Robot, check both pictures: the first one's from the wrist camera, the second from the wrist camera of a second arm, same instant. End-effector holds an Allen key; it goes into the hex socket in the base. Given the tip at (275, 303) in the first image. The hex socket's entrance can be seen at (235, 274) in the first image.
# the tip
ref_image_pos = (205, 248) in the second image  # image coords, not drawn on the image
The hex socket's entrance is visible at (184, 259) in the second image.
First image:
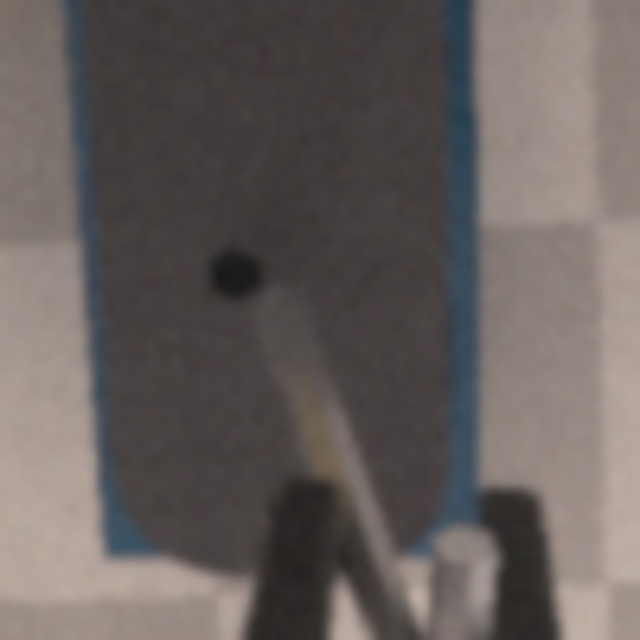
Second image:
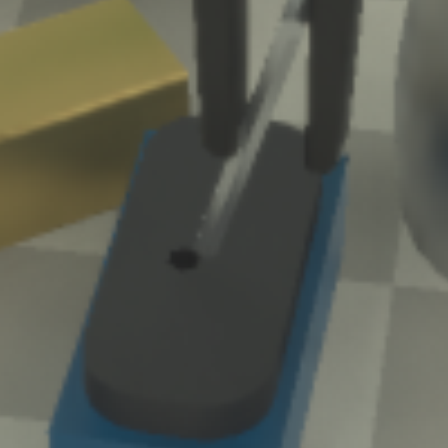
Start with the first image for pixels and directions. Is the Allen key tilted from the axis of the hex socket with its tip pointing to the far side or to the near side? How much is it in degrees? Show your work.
Tip at (275, 303)
30 mm back along its center line: (385, 613)
If it were straight, that would be at (241, 544)
The difference has a component of 58.3 px to the far side
At about 16.22 px/mm, that's 58.3 / 16.22 = 3.6 mm
Its tail end leans asin(3.6 / 30) = 7° that way, so its tip points to the near side
Answer: Near side, 7°
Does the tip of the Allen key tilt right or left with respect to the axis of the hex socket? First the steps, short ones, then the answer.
Tip at (275, 303)
30 mm back along its center line: (385, 613)
If it were straight, that would be at (241, 544)
The difference has a component of 155.3 px right
At about 18.82 px/mm, that's 155.3 / 18.82 = 8.3 mm
Its tail end leans asin(8.3 / 30) = 16° that way, so its tip points left
Answer: Left
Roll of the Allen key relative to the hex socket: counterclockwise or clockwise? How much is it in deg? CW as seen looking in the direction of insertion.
Unclear from this view: somewhere between 16° clockwise and 18° counterclockwise. A closer look or another angle would help.
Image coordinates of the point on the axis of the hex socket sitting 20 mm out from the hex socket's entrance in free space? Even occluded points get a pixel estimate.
(209, 420)
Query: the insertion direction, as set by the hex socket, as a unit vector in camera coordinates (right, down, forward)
[0.13, -0.53, 0.84]
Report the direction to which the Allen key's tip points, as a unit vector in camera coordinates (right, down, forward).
[-0.14, -0.65, 0.75]
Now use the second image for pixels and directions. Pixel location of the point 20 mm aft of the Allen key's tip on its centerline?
(244, 148)
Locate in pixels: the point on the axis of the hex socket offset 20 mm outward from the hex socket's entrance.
(182, 129)
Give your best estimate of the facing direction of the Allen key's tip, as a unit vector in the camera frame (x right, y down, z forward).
[-0.16, 0.58, 0.80]
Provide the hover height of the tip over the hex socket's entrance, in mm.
2.9 mm
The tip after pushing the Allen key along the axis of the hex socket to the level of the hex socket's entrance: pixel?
(205, 266)
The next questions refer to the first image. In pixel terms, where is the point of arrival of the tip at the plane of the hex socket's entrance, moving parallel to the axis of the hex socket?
(278, 283)
